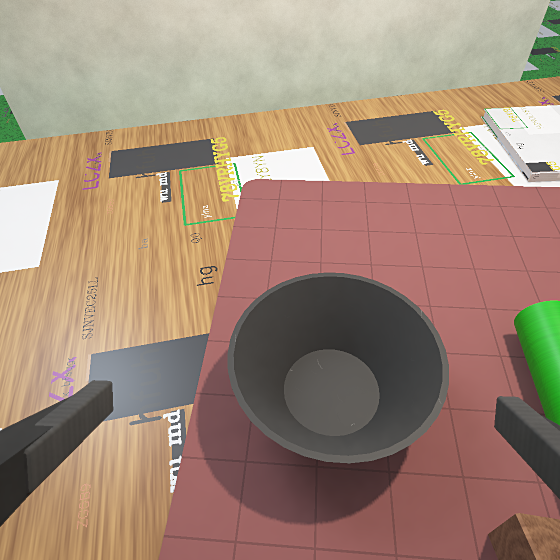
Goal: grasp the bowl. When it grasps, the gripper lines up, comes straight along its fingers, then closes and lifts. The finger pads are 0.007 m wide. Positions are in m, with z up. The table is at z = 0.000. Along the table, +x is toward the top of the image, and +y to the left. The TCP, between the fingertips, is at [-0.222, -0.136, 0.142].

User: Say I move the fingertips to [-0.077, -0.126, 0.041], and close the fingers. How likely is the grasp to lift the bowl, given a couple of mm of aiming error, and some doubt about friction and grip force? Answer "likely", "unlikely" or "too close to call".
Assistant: unlikely

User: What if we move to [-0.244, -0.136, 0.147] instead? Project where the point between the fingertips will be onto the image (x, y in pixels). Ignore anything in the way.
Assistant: [302, 482]

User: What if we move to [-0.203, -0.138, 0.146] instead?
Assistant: [305, 341]
